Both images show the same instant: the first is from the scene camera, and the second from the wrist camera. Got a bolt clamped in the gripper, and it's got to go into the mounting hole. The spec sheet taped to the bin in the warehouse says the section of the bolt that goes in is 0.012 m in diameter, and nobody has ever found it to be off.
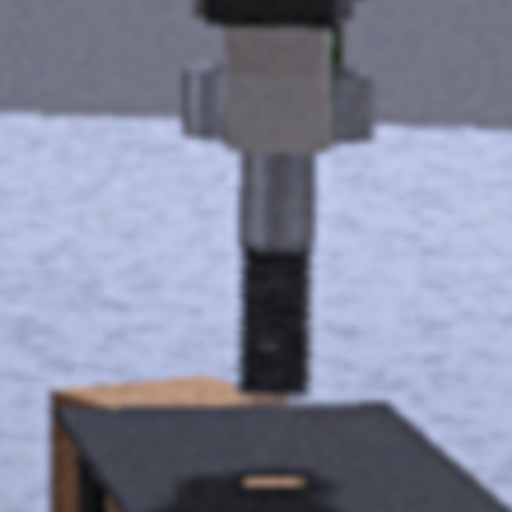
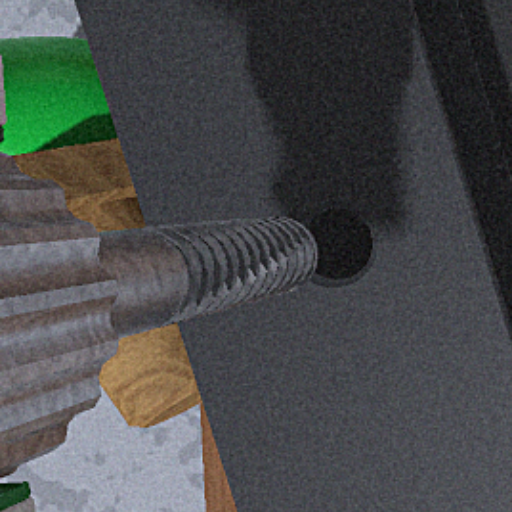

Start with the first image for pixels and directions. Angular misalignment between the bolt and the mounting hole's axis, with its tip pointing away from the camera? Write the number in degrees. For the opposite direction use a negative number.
0

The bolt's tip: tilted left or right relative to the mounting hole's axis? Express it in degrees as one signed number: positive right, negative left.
0
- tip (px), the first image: (273,392)
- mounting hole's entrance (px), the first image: (272,475)
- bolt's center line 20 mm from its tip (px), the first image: (276,262)
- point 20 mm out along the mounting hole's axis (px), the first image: (274,345)
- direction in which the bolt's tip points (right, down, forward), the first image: [-0.04, 0.99, 0.13]
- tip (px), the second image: (282,254)
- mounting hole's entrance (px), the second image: (333,244)
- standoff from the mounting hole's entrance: 12.7 mm
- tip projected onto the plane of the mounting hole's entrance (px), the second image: (333,245)
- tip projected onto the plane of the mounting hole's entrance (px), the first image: (272,475)
